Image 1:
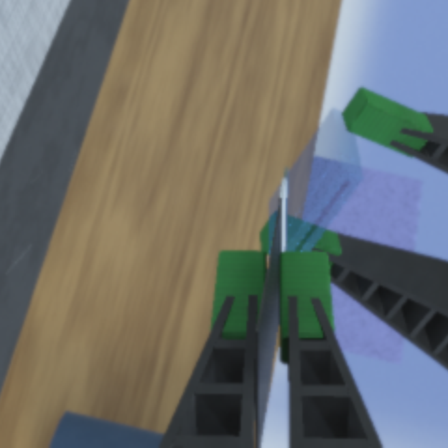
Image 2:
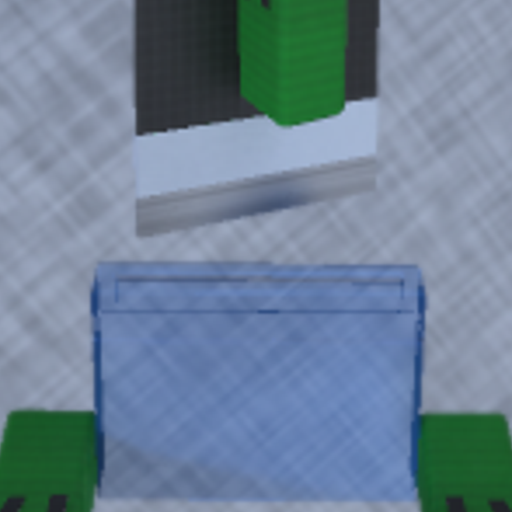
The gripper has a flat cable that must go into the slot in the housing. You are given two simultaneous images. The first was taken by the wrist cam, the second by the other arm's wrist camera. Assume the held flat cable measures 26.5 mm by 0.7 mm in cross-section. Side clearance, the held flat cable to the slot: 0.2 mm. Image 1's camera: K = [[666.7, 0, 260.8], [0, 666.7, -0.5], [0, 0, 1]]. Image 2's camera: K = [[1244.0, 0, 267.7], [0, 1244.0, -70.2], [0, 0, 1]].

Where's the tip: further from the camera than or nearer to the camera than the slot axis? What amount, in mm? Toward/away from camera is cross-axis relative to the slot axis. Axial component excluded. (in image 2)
Further, 7.0 mm
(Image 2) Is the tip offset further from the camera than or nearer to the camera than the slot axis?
Further
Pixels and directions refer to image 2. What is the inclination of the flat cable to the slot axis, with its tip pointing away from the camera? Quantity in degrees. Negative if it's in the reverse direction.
-7.7
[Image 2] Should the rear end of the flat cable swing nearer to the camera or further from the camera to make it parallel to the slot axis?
Nearer
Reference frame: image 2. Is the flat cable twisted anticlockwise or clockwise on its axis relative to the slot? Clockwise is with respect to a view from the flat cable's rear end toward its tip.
Anticlockwise
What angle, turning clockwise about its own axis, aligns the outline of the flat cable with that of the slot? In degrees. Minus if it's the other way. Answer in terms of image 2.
28.3
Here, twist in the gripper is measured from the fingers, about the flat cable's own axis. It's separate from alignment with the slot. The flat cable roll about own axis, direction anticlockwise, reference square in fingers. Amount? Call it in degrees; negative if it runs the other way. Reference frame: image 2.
-0.2
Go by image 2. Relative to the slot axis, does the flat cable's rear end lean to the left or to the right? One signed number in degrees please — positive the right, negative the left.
0.0
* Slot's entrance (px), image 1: (314, 227)
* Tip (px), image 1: (285, 223)
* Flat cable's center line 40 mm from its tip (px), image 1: (257, 397)
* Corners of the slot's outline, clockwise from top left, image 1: (345, 181), (349, 183), (285, 271), (281, 269)
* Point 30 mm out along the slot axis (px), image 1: (324, 354)
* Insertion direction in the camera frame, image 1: [0.02, -0.39, 0.92]
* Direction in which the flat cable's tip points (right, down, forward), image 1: [0.14, -0.32, 0.94]
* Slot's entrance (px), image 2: (258, 276)
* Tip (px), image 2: (261, 212)
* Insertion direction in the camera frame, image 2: [-0.01, 0.96, 0.29]
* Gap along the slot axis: 2.7 mm
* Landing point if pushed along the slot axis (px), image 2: (261, 237)
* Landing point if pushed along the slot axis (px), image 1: (285, 214)
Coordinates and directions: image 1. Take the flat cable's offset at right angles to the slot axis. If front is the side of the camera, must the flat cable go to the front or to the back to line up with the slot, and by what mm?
To the back, 3.9 mm.
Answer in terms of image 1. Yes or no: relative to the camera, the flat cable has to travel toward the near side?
No
